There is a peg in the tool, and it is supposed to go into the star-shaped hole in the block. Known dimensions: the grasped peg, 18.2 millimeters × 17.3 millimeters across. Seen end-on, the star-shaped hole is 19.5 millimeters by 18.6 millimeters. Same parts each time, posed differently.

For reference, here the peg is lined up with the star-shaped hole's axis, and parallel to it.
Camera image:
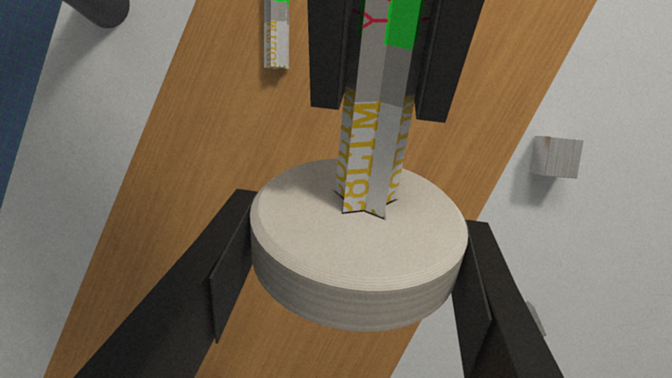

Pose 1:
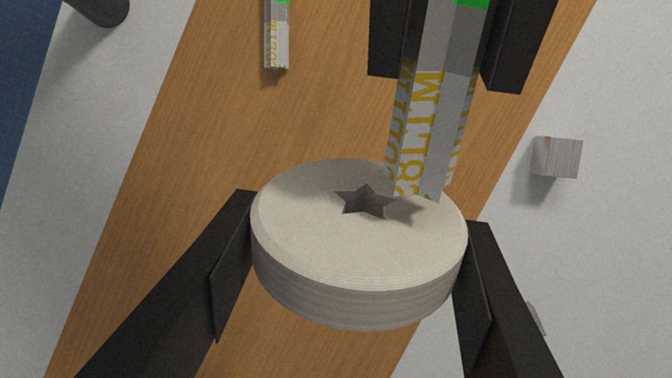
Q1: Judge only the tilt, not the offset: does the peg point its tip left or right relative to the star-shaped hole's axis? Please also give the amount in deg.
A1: 0 degrees
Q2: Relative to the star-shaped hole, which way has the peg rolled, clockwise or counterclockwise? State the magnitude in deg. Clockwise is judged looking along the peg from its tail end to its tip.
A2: clockwise, 2 degrees
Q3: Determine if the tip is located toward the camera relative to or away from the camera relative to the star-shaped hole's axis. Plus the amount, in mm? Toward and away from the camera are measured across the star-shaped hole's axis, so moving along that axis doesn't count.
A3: toward, 5 mm
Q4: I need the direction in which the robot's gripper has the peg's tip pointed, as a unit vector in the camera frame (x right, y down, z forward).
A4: [-0.08, 0.84, 0.53]

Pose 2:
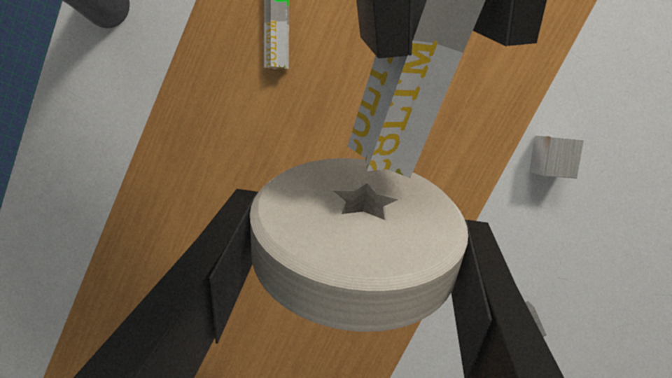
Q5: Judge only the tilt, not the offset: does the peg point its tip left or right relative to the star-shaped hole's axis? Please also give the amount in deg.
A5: left, 10 degrees
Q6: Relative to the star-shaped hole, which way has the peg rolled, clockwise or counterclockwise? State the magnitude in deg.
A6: counterclockwise, 14 degrees
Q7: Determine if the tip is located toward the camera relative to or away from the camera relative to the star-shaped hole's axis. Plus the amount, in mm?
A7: toward, 5 mm
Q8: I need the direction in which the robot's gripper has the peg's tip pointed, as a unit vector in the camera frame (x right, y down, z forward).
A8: [-0.25, 0.80, 0.54]

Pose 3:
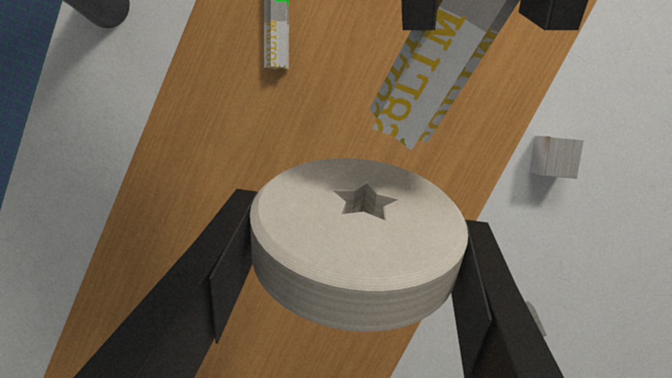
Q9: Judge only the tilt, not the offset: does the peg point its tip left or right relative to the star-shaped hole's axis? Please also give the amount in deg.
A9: left, 20 degrees
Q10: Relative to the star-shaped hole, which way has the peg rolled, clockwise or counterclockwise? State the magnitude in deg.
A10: clockwise, 10 degrees
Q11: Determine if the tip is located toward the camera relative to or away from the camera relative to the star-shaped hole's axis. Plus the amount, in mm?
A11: away, 3 mm
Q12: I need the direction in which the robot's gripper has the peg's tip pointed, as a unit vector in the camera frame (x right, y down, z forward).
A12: [-0.40, 0.74, 0.54]

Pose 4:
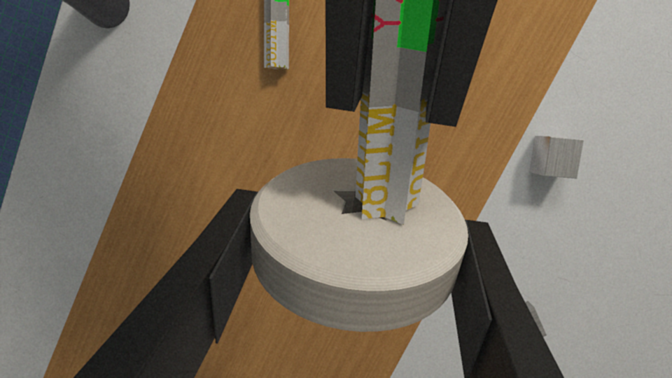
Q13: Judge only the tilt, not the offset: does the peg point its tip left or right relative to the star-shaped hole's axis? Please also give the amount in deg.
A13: right, 3 degrees
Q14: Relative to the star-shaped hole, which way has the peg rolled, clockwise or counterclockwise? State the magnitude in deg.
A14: clockwise, 4 degrees
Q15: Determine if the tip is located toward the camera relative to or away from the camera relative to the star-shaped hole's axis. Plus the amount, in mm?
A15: toward, 3 mm
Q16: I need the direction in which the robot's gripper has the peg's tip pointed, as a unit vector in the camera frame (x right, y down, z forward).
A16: [-0.02, 0.85, 0.53]

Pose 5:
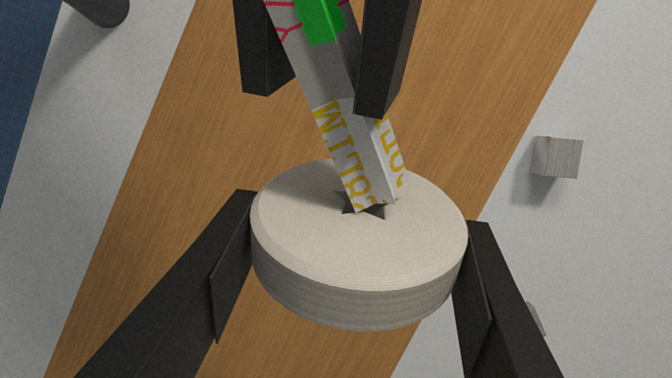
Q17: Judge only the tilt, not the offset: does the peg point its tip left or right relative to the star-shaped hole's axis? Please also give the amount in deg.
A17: right, 25 degrees
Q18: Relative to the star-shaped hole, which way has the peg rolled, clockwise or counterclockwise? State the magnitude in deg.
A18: clockwise, 2 degrees
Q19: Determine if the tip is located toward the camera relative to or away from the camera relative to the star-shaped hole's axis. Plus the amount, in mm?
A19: toward, 1 mm
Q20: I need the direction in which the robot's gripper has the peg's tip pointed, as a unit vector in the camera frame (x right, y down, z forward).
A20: [0.35, 0.79, 0.51]

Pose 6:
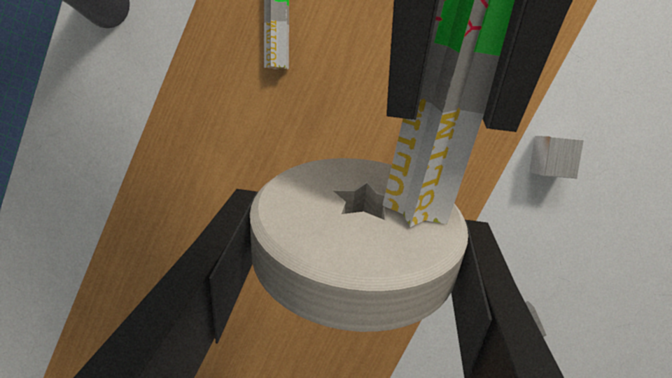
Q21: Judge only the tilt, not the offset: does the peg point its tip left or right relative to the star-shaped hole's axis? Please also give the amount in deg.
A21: left, 3 degrees
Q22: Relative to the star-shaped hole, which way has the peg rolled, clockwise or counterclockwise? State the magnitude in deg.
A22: counterclockwise, 25 degrees
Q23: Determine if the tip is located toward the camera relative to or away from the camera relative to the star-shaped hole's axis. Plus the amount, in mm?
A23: toward, 2 mm
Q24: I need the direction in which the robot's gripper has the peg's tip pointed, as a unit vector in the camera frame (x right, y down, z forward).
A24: [-0.14, 0.86, 0.50]
